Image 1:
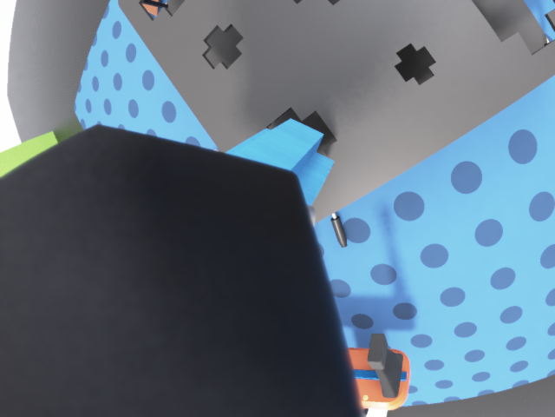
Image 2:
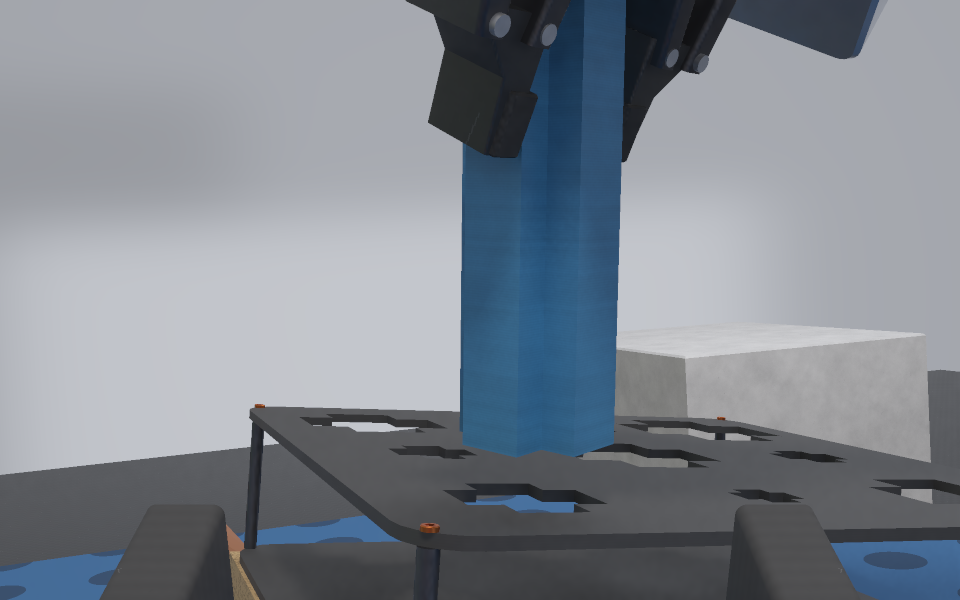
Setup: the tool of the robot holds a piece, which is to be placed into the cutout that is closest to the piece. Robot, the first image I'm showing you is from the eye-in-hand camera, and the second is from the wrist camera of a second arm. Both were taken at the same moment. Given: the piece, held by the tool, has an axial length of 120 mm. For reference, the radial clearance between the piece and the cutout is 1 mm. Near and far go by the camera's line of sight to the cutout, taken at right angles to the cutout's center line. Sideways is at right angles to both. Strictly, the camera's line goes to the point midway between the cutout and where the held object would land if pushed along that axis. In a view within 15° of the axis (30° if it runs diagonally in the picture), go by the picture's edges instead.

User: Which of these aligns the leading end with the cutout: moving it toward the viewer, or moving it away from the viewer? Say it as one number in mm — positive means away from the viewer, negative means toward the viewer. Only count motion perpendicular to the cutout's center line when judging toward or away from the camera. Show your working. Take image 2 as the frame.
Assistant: Image 2: leading end at [535, 437], cutout at [524, 496]
Image 1: leading end at [293, 158], cutout at [298, 145]
Let g be the gap along the axis, d the offset away from image 2's camera, and s the offset to the right in image 2
s ≈ 1.6 mm
In image 2 it looks 14.5 mm out along the axis: 0.98 g + 0.18 d = 14.5
In image 1 it looks 4.4 mm across the axis (down is positive): -0.96 d + 0.27 s = 4.4
Solving: g = 15.6 mm, d = -4.1 mm
Final answer: 4.1
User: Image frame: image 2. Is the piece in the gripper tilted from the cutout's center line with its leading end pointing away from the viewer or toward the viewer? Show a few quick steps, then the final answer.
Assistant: If it were straight, the piece would be seen about 83° from end-on
It's seen about 76° from end-on
Its rear end leans 83 - 76 = 7° toward the viewer, so its leading end points away from the viewer
Final answer: Away
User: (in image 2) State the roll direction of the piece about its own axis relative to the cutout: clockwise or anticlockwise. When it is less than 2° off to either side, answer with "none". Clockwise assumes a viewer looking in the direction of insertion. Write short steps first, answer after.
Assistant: Across its leading end, its midline runs from [480, 425] to [594, 450]
Matched to the cutout, that would run from [508, 421] to [565, 455]
So it's rolled about 29° anticlockwise
Final answer: Anticlockwise
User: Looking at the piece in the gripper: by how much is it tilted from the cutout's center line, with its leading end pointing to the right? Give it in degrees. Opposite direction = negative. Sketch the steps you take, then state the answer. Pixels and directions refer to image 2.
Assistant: Leading end at [535, 437]
50 mm back along its center line: [538, 232]
If it were straight, that would be at [548, 233]
The difference has a component of 9.4 px to the left
At about 4.14 px/mm, that's 9.4 / 4.14 = 2.3 mm
Its rear end leans asin(2.3 / 50) = 3° that way, so its leading end points to the right
Final answer: 3
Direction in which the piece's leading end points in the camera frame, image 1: [0.38, -0.49, 0.79]
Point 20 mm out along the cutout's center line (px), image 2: [529, 416]
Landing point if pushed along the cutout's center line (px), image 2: [530, 500]
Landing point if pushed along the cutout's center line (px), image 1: [303, 152]
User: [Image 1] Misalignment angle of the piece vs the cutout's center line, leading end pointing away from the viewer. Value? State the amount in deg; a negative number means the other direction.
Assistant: -5
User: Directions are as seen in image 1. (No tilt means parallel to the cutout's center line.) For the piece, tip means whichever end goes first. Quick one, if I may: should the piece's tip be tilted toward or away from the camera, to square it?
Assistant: Away
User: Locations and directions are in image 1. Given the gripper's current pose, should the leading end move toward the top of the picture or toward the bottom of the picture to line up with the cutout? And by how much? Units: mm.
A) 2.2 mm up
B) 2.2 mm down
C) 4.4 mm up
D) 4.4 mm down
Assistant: C
